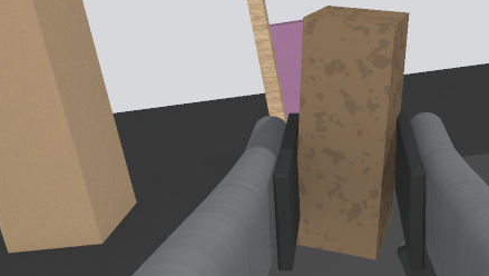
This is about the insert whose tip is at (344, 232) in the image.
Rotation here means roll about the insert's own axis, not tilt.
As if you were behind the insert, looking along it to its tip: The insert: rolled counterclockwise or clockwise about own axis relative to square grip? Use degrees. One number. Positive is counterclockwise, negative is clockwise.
-14.2

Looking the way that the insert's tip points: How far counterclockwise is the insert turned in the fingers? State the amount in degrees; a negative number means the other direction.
-14.2

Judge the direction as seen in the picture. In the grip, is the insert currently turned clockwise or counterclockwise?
Clockwise
